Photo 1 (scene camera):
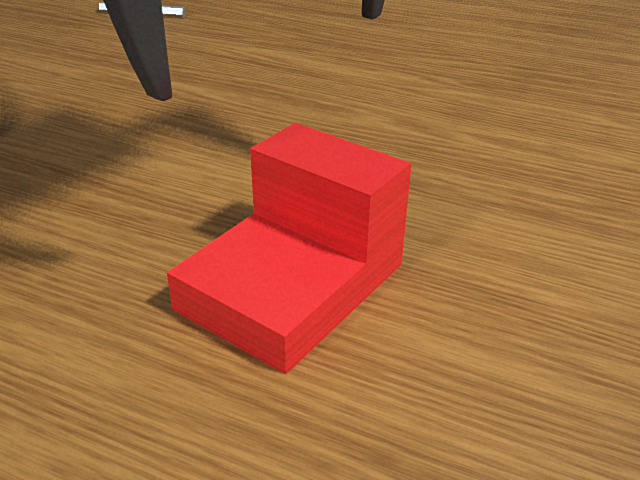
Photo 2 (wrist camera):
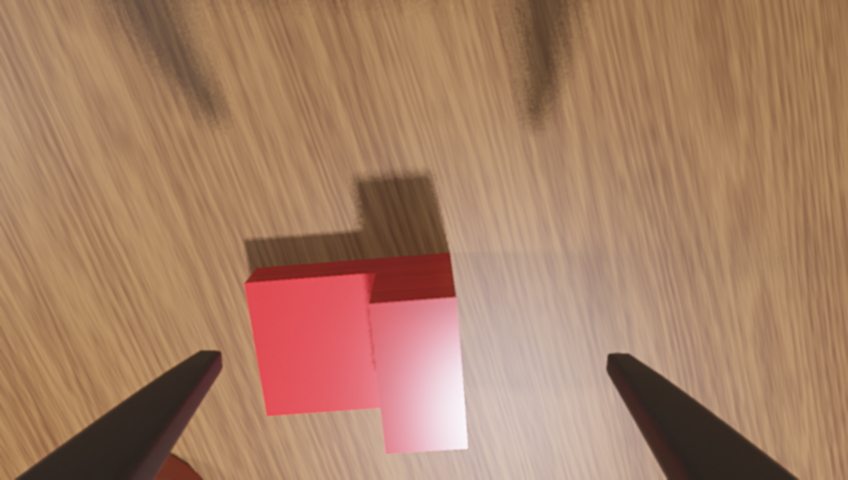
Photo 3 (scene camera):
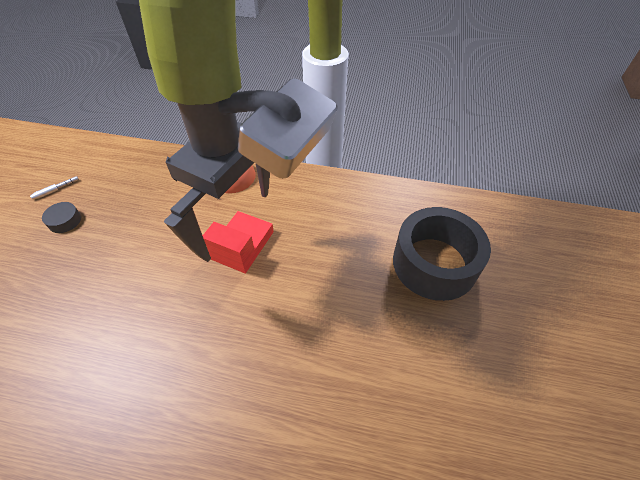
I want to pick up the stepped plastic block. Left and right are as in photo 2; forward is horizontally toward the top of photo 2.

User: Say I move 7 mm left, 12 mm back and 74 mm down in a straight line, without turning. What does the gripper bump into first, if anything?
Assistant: The stepped plastic block
